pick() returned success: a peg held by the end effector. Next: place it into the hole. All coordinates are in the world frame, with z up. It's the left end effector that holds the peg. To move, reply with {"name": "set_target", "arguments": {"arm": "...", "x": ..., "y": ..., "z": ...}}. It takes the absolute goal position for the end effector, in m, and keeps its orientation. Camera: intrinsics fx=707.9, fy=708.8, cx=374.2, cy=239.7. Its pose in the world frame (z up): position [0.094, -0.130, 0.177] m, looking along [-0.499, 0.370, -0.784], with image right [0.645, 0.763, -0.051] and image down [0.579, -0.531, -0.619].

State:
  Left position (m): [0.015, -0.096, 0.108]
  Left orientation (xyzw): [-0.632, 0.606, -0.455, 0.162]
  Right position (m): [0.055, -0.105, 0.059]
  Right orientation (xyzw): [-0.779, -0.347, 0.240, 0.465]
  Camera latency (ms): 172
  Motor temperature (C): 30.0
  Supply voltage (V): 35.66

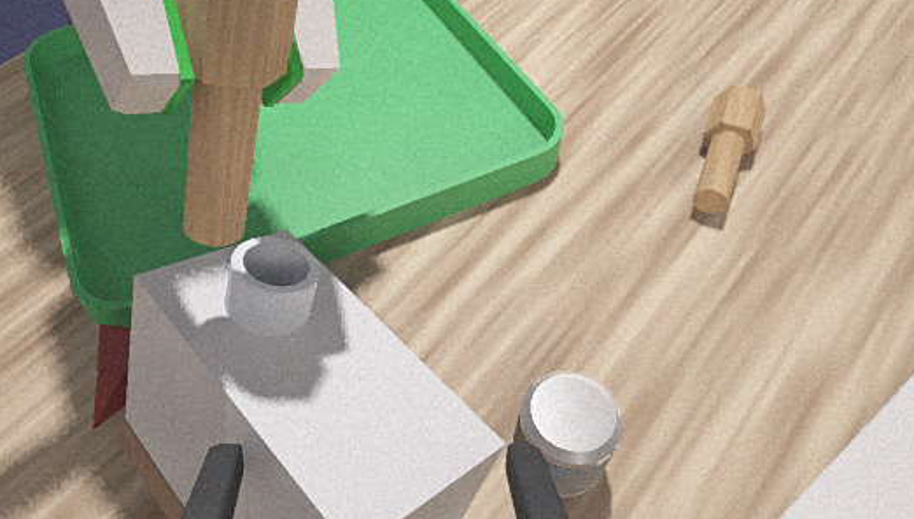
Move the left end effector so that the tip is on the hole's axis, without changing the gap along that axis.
{"name": "set_target", "arguments": {"arm": "left", "x": 0.018, "y": -0.084, "z": 0.103}}
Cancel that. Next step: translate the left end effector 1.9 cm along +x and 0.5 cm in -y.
{"name": "set_target", "arguments": {"arm": "left", "x": 0.034, "y": -0.101, "z": 0.108}}
